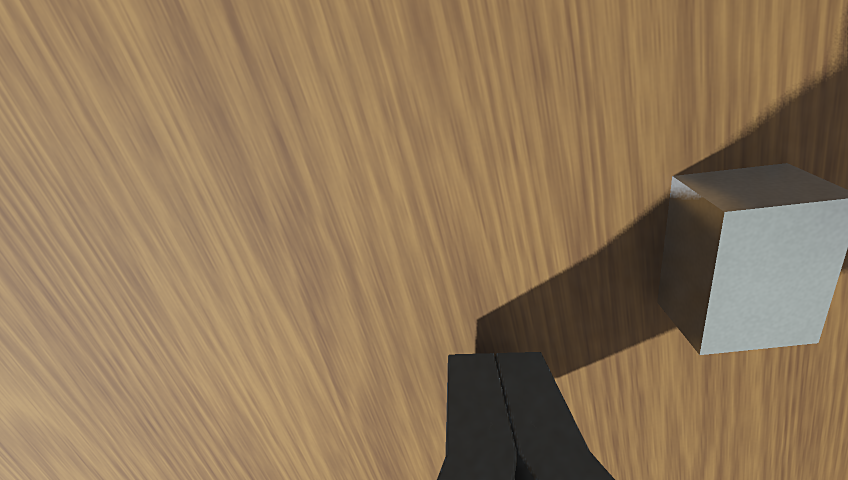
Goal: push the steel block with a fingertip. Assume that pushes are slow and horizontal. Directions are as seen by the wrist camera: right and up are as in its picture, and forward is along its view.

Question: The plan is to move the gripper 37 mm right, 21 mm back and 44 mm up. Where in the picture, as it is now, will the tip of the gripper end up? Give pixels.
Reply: [733, 156]

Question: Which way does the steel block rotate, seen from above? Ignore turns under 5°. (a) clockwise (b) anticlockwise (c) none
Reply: a
